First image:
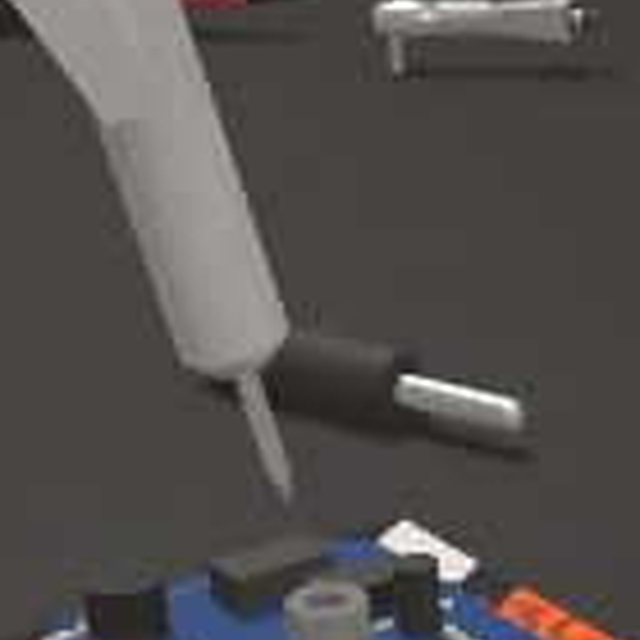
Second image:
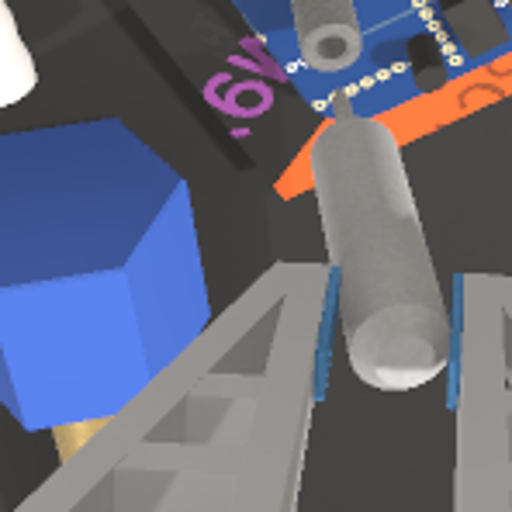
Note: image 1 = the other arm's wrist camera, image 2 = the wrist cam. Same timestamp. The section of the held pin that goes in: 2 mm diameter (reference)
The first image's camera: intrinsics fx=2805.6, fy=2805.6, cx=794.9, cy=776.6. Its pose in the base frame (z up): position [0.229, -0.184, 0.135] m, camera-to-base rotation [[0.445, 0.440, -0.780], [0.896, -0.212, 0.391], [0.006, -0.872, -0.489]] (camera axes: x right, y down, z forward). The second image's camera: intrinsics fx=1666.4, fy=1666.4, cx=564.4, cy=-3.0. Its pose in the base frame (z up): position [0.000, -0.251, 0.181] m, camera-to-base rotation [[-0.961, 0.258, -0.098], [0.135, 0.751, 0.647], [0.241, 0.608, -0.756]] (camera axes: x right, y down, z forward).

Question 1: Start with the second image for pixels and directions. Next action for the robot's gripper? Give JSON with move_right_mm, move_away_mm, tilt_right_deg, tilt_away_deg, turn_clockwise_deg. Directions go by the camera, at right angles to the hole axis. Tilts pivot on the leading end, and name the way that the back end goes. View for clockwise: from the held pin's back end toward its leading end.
{"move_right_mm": 0.3, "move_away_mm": 2.6, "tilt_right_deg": -1, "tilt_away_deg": 13, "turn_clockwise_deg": 0}
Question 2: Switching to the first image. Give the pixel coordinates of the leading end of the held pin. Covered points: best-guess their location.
(288, 499)
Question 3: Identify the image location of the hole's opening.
(325, 597)
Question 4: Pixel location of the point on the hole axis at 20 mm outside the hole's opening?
(308, 386)
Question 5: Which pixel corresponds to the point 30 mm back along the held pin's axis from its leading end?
(177, 177)
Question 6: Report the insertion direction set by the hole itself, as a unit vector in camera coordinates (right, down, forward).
[-0.01, 0.87, 0.49]
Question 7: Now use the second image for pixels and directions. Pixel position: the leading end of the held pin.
(337, 88)
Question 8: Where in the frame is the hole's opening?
(332, 49)
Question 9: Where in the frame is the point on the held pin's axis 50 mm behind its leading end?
(402, 352)
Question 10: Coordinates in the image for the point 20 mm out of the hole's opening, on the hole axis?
(356, 162)
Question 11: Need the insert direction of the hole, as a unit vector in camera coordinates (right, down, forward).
[-0.24, -0.61, 0.76]
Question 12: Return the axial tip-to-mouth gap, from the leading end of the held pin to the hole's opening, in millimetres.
10.1 mm
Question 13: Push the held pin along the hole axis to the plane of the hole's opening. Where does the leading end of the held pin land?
(326, 34)
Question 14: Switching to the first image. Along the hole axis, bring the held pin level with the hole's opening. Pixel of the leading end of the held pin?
(297, 603)
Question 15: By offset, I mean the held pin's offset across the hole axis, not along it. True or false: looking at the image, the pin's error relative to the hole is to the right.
False
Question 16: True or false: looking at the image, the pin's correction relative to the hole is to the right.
True
